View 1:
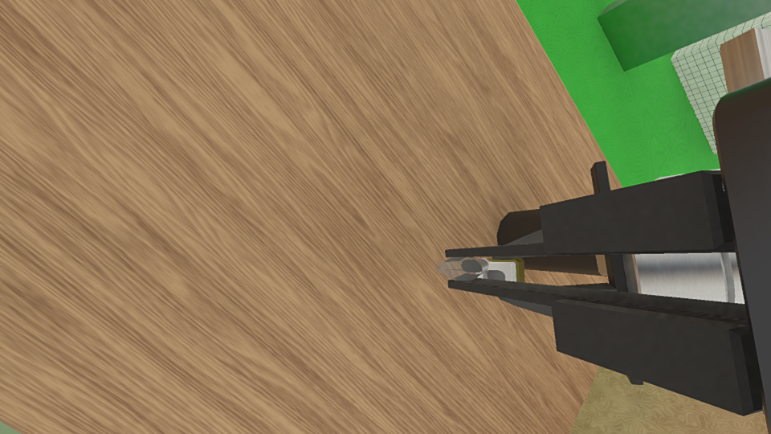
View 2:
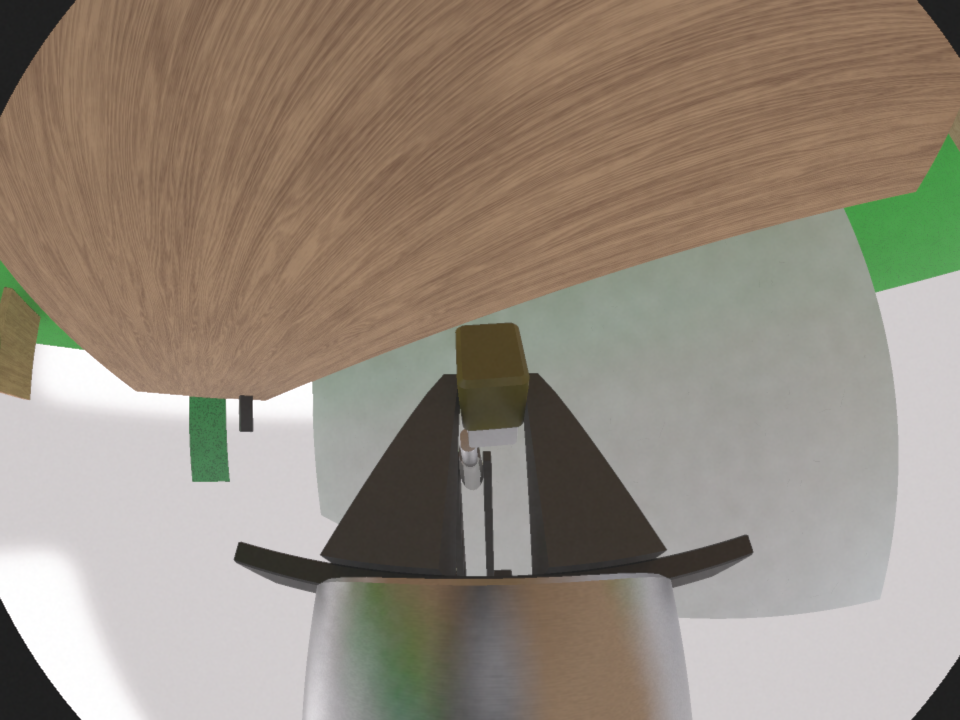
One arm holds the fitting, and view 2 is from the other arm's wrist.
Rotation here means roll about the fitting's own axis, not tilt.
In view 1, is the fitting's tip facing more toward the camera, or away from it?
away
